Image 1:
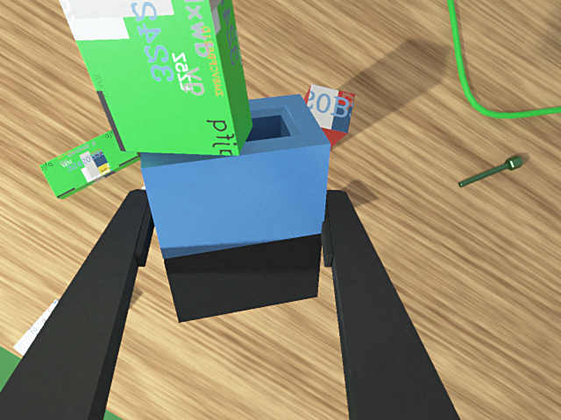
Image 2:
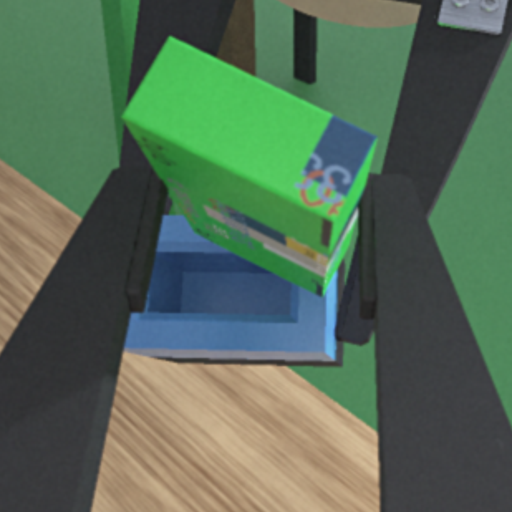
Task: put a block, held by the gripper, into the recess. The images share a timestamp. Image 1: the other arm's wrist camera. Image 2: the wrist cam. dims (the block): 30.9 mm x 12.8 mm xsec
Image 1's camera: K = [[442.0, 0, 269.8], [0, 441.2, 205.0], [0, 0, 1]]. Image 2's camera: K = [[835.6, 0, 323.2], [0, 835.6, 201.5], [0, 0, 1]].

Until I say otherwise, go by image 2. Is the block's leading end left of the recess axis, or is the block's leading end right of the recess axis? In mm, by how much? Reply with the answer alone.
12.1 mm right

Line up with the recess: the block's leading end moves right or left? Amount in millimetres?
12.1 mm left

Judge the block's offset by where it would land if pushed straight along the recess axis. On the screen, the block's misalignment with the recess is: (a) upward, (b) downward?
(a) upward

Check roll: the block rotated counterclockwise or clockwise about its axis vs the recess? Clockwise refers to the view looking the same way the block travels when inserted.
Clockwise

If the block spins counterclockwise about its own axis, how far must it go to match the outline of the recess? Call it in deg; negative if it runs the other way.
25

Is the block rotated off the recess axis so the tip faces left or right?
Left

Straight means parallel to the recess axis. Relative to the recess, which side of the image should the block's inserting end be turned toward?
Right

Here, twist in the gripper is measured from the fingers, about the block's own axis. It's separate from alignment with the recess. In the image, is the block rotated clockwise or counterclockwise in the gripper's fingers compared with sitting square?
clockwise

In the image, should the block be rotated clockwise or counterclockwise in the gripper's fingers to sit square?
counterclockwise
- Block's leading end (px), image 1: (187, 139)
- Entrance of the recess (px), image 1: (230, 126)
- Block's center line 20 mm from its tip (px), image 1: (166, 63)
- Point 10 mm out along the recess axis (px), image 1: (227, 92)
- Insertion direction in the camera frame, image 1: [0.01, 0.77, 0.64]
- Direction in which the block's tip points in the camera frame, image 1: [0.12, 0.75, 0.65]
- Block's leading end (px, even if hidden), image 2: (271, 239)
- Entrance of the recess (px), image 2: (218, 281)
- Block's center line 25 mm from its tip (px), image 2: (266, 213)
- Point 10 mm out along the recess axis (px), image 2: (208, 274)
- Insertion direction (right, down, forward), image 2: [0.08, 0.24, 0.97]
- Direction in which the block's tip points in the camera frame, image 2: [-0.02, 0.24, 0.97]
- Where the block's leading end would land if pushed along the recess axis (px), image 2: (273, 242)
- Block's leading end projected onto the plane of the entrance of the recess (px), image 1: (189, 149)
